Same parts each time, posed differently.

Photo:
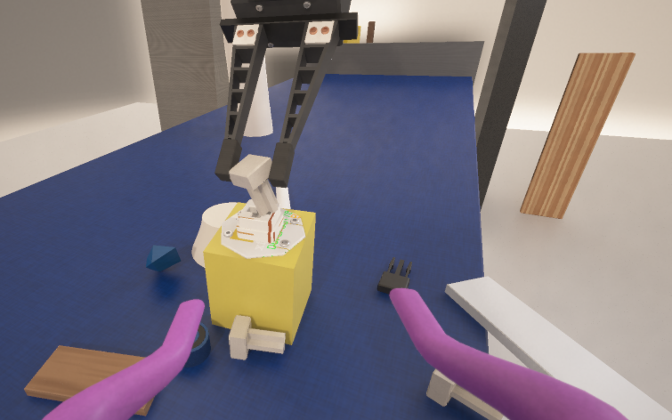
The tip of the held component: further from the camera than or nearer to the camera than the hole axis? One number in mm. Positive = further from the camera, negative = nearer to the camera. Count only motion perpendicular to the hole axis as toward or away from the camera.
-2.8
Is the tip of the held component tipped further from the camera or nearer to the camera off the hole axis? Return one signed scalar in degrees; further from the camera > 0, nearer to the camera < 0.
1
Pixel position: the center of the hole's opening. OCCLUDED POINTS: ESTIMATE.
[259, 210]
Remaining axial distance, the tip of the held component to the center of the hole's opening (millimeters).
2.5 mm

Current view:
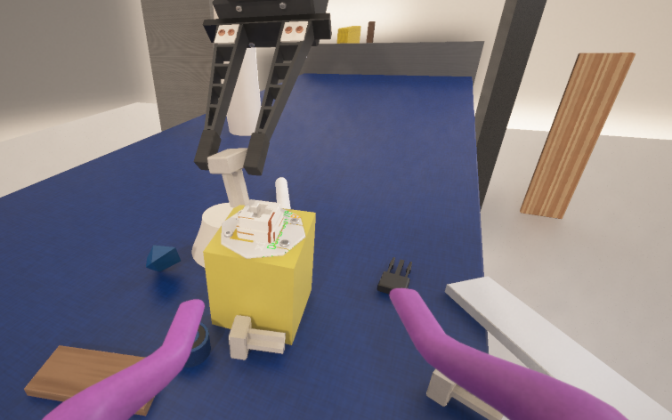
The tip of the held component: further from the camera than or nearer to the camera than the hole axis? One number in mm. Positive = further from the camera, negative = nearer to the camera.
6.5
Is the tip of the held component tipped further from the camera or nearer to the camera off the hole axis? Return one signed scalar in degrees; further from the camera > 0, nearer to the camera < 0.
-14
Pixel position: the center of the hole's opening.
[259, 210]
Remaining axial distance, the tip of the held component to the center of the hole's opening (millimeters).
3.1 mm

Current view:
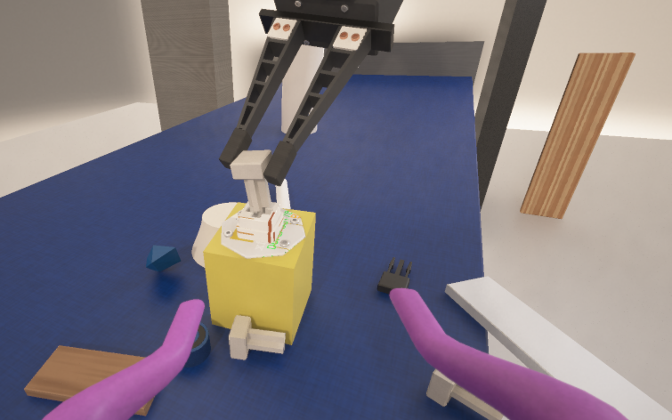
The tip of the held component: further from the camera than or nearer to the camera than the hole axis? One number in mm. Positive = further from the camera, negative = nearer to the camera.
1.4
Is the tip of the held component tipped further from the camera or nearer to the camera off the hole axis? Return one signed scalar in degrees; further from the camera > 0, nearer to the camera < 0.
-4
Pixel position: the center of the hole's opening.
[259, 210]
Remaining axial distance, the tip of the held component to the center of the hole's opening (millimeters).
2.7 mm

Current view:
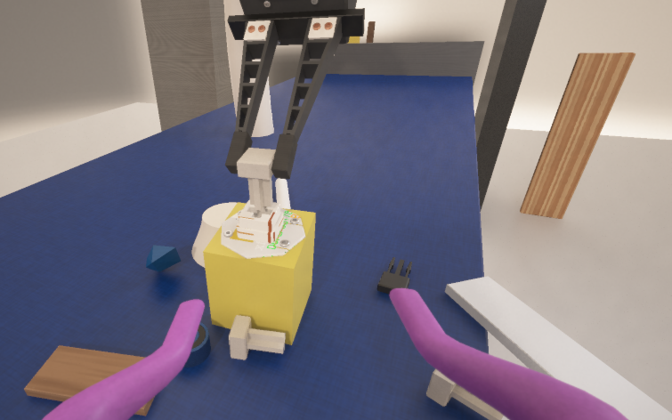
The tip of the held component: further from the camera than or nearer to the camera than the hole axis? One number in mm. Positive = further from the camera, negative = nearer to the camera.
0.0
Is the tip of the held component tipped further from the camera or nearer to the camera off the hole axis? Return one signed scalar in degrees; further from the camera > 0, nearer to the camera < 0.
0
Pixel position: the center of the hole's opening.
[259, 210]
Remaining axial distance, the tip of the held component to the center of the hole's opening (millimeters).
4.9 mm

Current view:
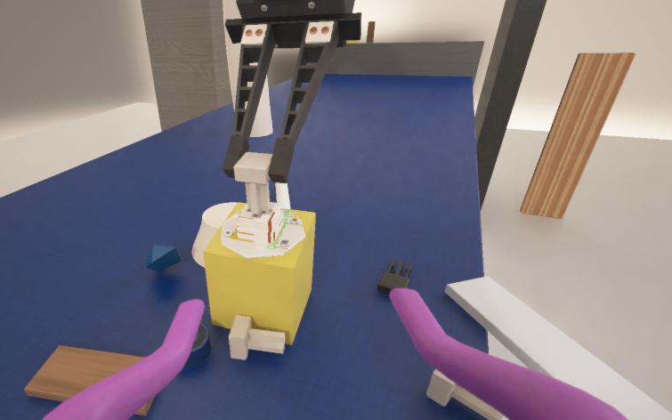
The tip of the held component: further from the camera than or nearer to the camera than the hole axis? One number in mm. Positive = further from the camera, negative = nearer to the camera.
-0.8
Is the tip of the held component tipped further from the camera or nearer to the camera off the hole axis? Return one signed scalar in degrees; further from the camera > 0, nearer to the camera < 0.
0
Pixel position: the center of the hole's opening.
[259, 210]
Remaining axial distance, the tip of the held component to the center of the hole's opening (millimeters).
2.2 mm

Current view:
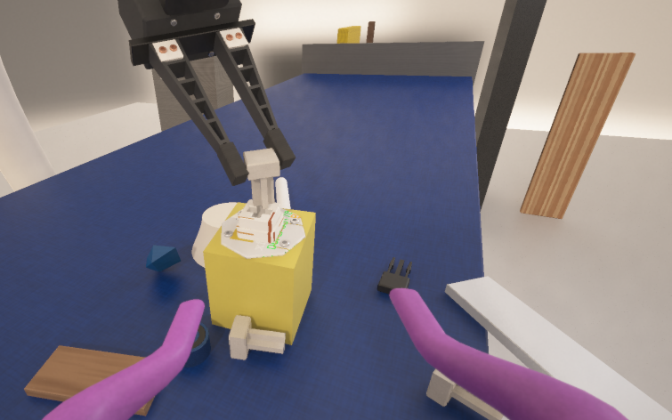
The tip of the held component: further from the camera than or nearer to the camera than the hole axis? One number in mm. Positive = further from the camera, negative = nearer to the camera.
8.4
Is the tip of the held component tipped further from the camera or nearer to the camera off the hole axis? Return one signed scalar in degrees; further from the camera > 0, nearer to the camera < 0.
0
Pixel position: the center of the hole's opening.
[259, 210]
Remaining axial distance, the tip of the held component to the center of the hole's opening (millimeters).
0.2 mm

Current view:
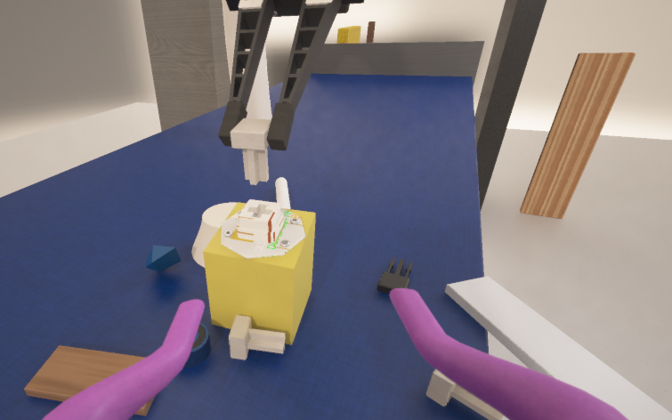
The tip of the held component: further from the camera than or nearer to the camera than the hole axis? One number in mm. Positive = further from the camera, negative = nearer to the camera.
0.0
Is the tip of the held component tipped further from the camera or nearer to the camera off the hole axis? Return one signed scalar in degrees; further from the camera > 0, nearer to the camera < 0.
0
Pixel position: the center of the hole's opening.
[259, 210]
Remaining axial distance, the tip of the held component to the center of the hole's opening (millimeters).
25.5 mm

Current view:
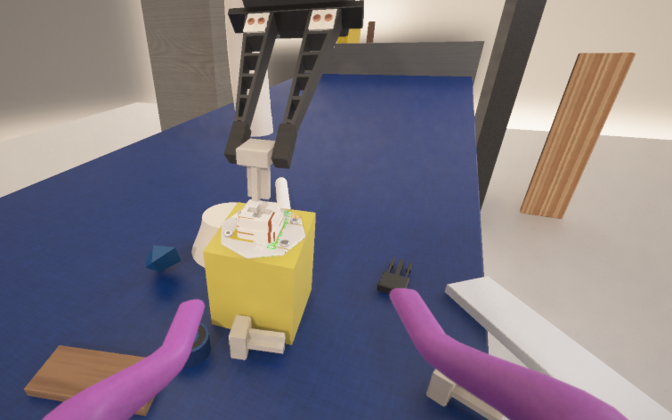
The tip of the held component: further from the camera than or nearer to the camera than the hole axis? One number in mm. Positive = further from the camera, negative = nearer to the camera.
1.7
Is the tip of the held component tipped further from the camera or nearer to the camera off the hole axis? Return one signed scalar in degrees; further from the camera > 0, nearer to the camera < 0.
-5
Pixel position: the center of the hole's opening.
[259, 210]
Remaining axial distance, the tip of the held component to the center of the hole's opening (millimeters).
10.3 mm
